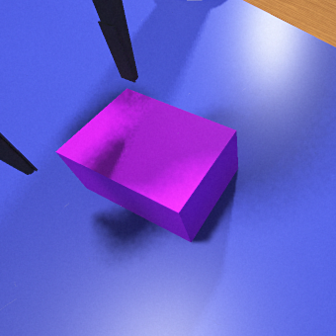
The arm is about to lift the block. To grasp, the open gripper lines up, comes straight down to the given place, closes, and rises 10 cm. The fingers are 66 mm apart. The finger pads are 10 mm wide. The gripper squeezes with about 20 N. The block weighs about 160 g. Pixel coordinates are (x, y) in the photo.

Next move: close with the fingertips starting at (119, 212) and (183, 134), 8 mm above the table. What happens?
It's held firmly, and lifts cleanly.
